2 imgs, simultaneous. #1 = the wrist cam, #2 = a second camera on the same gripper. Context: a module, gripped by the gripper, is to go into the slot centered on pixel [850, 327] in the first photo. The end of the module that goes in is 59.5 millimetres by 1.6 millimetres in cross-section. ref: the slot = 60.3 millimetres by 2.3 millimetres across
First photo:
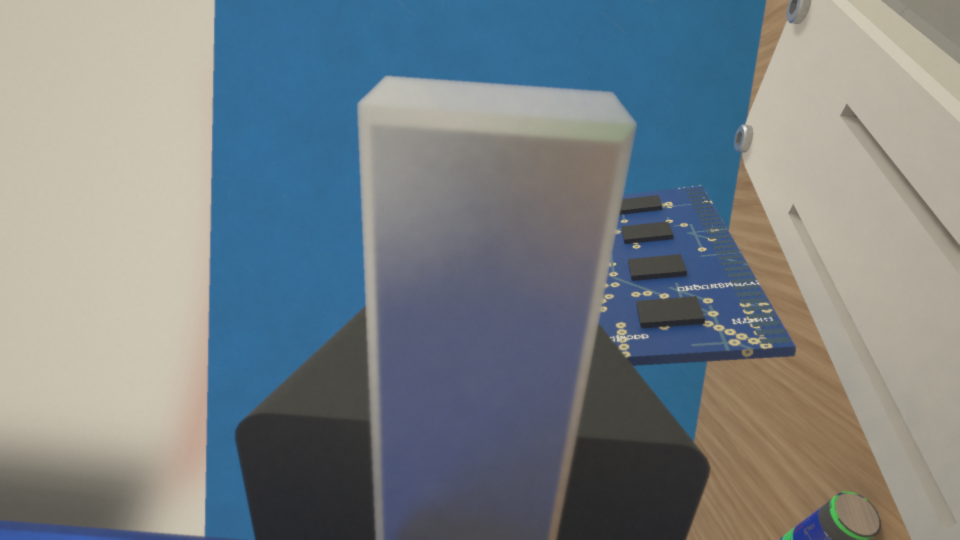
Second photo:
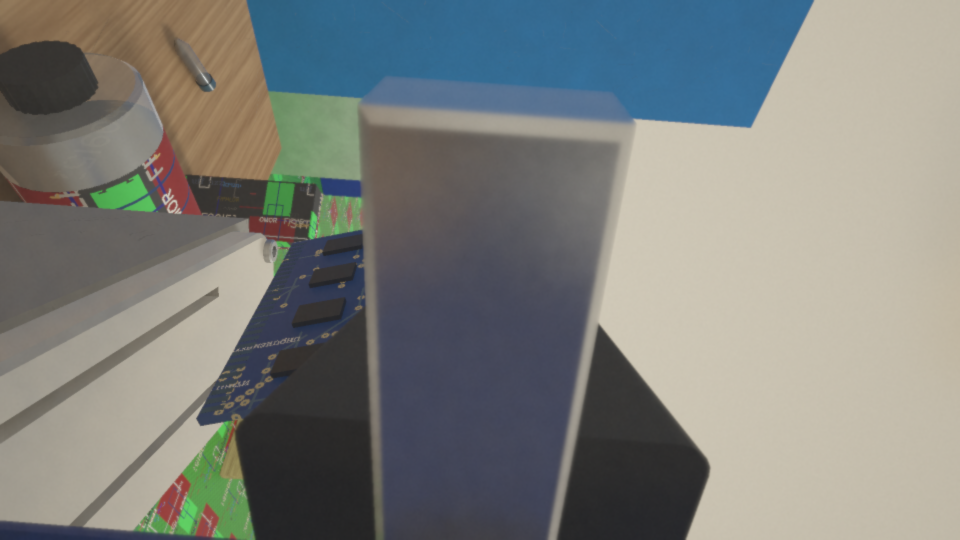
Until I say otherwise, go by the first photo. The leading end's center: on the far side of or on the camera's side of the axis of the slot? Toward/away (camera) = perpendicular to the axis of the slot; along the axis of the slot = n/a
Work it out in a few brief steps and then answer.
The first photo: leading end at x=737, y=249, slot at x=850, y=327
The second photo: leading end at x=256, y=313, slot at x=139, y=343
Let g be the gap along the axis, d the offset away from the first photo's camera, and s the offset downward in the first photo
s ≈ -10.9 mm
In the first photo it looks 17.4 mm out along the axis: 0.85 g + 0.52 d + 0.03 s = 17.4
In the second photo it looks -7.2 mm across the axis (down is positive): -0.91 d - 0.41 s = -7.2
Solving: g = 13.0 mm, d = 12.8 mm
Final answer: Far side
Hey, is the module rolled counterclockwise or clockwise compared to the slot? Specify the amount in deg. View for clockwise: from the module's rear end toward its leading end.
Counterclockwise, 15°
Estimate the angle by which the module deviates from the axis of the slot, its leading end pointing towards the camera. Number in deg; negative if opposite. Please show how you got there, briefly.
If it were straight, the module would be seen about 68° from end-on
It's seen about 77° from end-on
Its rear end leans 77 - 68 = 9° away from the camera, so its leading end points towards the camera
Final answer: 9
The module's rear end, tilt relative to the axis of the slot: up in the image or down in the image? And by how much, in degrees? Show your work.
Leading end at x=737, y=249
20 mm back along its center line: x=620, y=260
If it were straight, that would be at x=623, y=237
The difference has a component of 21.9 px down in the image
At about 5.59 px/mm, that's 21.9 / 5.59 = 3.9 mm
Its rear end leans asin(3.9 / 20) = 11° that way, so its leading end points up in the image
Final answer: Down, 11°
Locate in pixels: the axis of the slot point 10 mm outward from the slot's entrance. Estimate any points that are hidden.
x=784, y=321
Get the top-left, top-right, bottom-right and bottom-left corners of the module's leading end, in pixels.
x=703, y=186, x=794, y=342, x=793, y=351, x=703, y=193
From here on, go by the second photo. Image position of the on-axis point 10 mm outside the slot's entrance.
x=200, y=347
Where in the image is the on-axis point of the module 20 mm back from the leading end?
x=356, y=295
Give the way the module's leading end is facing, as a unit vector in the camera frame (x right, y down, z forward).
[-0.98, 0.18, 0.05]
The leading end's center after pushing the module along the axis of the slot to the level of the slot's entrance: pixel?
x=188, y=308
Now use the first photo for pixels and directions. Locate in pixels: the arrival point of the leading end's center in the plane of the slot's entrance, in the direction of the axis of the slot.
x=812, y=256
